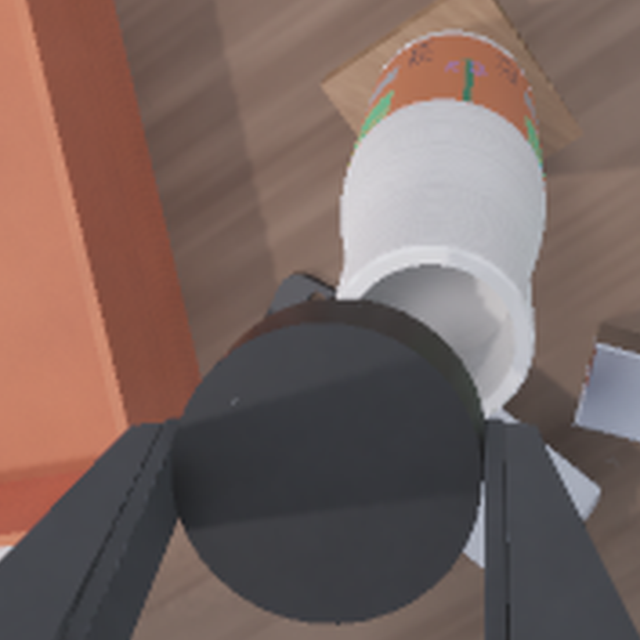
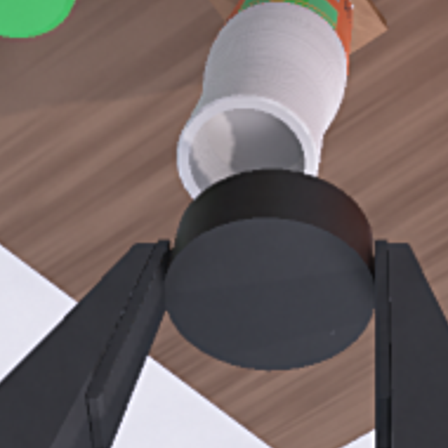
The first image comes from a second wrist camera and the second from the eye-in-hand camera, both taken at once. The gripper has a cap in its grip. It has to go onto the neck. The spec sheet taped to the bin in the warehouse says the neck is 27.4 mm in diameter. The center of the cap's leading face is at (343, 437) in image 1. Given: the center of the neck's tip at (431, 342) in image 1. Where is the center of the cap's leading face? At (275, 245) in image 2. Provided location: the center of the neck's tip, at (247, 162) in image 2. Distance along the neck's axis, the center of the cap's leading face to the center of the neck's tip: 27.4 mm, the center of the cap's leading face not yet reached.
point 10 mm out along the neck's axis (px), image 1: (427, 378)
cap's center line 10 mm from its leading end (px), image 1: (329, 469)
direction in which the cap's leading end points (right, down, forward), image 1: [0.03, -0.12, 0.99]
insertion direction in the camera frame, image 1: [0.00, -0.32, 0.95]
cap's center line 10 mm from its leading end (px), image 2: (271, 290)
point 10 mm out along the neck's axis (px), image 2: (239, 185)
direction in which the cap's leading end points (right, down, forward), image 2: [-0.03, -0.51, 0.86]
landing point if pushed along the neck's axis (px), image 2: (291, 172)
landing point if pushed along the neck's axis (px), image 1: (366, 327)
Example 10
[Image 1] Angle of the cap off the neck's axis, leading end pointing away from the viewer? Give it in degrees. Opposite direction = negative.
11
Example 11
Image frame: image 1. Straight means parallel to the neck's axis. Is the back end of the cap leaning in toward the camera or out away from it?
toward
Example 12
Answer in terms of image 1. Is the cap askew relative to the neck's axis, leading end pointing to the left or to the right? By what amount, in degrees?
right, 4°
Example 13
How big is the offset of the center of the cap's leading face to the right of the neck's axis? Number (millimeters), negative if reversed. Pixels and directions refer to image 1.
-8.8
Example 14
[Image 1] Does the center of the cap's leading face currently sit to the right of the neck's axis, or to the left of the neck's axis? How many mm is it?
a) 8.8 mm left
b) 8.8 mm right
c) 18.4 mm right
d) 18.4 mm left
a
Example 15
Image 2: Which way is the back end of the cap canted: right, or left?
It's canted right.
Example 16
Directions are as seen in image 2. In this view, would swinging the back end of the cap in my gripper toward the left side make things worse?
No
